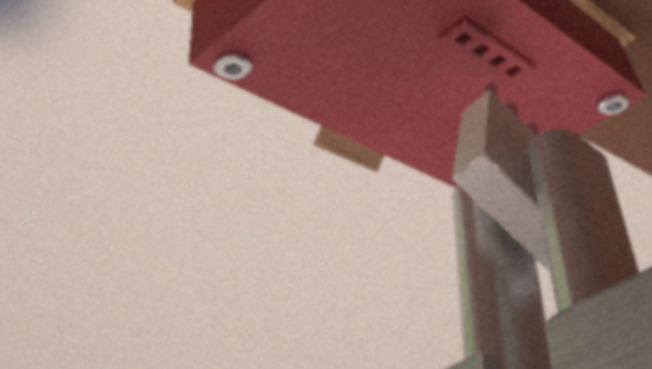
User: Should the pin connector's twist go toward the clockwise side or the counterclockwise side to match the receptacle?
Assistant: clockwise

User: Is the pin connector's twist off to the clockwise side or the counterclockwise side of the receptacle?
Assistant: counterclockwise

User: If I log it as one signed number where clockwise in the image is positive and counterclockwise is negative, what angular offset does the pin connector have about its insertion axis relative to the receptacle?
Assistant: -4°

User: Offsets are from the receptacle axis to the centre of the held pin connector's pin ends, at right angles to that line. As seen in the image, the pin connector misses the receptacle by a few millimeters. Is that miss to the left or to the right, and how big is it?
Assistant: To the right, 2.3 mm

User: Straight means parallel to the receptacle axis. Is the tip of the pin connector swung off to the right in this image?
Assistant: Yes.

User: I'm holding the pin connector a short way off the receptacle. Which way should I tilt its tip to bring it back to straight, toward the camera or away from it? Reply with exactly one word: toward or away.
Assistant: toward

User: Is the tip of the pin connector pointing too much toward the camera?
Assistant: No

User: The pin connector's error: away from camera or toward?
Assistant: Away from the camera.
